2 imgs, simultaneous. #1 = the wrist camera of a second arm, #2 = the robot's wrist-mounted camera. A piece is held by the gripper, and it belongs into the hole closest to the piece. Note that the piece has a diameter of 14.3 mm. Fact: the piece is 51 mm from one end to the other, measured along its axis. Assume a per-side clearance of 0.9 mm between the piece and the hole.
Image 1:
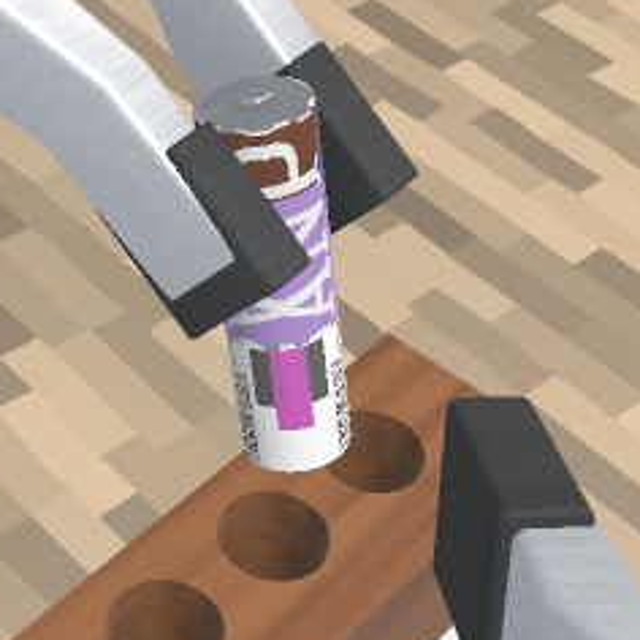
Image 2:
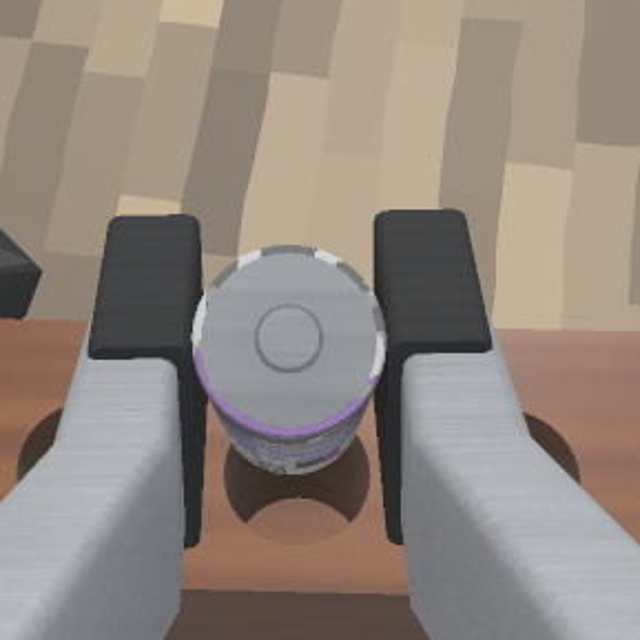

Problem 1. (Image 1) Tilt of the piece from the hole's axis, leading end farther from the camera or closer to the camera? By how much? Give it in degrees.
Closer, 8.1°

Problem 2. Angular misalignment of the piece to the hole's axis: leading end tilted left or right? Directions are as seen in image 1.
Right

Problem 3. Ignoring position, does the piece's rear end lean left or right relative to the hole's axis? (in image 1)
Left

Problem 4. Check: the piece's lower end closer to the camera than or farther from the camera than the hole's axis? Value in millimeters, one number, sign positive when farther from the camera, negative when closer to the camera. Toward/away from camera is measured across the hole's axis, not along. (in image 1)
0.3
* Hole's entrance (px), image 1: (273, 535)
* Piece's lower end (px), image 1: (296, 439)
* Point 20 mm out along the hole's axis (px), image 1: (292, 441)
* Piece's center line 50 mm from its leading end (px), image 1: (253, 101)
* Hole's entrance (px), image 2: (296, 473)
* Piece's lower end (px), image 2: (290, 402)
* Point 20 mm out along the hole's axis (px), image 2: (295, 404)
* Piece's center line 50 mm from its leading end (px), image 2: (288, 339)
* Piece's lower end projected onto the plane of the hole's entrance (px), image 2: (292, 471)
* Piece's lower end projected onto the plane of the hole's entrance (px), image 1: (276, 534)

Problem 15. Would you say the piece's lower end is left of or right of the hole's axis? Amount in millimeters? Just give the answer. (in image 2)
Left, 0.5 mm
